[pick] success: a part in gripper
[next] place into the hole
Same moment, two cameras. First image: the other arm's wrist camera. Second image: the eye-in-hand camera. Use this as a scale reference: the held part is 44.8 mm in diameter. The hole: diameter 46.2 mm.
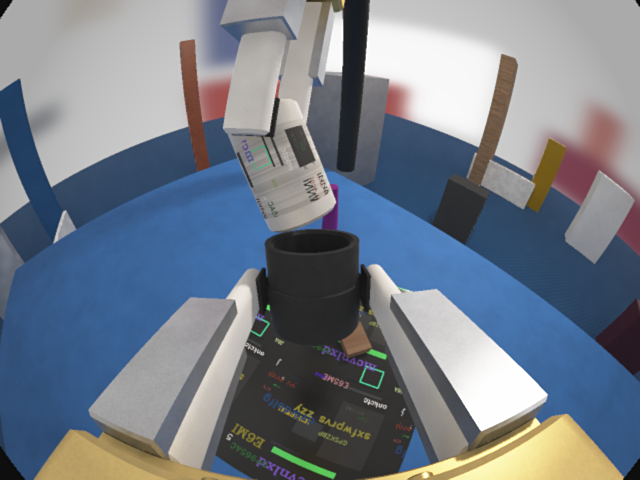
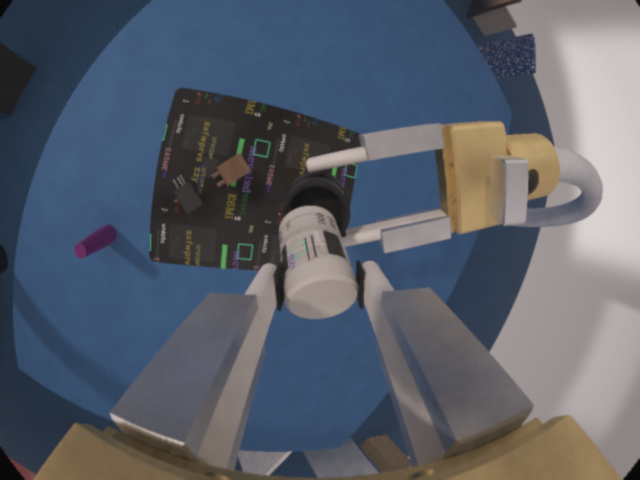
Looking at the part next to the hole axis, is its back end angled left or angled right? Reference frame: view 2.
right
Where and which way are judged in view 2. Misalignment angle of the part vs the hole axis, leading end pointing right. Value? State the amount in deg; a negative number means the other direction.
-11
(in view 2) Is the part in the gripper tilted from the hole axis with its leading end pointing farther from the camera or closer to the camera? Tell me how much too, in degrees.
closer, 17°
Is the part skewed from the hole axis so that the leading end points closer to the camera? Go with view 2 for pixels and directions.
yes
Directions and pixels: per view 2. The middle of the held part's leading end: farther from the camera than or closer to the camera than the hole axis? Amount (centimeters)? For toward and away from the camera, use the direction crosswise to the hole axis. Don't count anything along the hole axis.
farther, 0.7 cm
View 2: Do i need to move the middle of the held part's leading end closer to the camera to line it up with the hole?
yes
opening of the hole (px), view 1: (311, 239)
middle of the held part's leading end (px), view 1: (303, 216)
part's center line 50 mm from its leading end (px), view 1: (271, 141)
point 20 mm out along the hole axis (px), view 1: (310, 206)
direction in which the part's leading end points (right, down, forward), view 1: [0.36, 0.88, 0.32]
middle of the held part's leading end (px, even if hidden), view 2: (307, 228)
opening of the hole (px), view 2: (316, 215)
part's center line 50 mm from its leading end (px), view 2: (318, 277)
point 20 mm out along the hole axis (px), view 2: (315, 223)
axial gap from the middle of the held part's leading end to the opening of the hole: 1.3 cm
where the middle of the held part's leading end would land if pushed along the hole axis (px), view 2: (308, 222)
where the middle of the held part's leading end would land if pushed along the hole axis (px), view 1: (304, 236)
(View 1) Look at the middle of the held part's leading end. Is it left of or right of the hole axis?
left
